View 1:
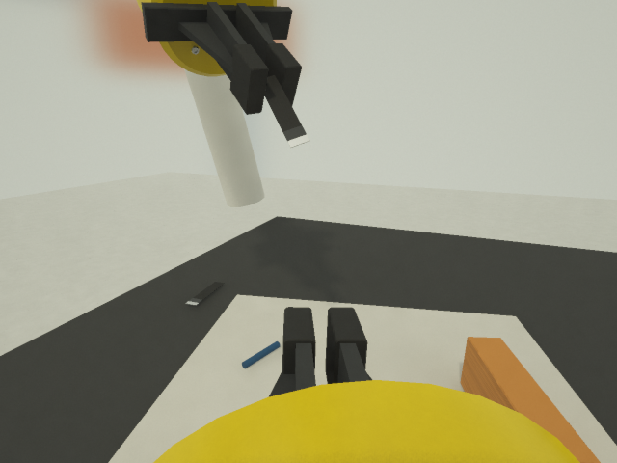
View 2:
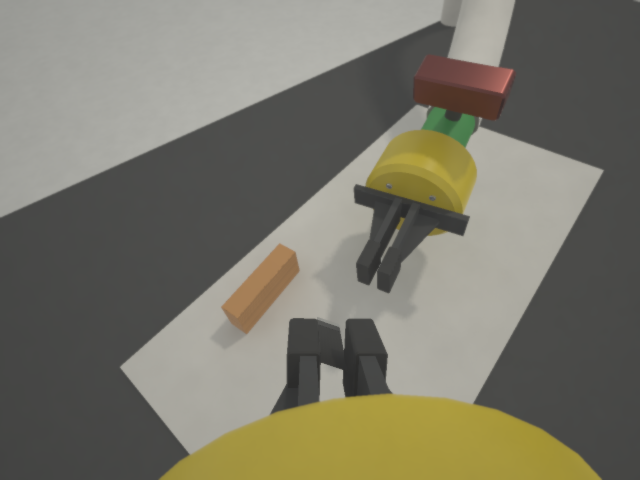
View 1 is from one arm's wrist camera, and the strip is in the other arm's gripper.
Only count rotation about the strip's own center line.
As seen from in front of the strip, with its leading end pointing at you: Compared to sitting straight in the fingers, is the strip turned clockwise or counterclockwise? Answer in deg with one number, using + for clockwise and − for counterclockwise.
-18
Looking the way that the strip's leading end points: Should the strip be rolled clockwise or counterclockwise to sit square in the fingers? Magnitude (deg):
Counterclockwise, 18 deg
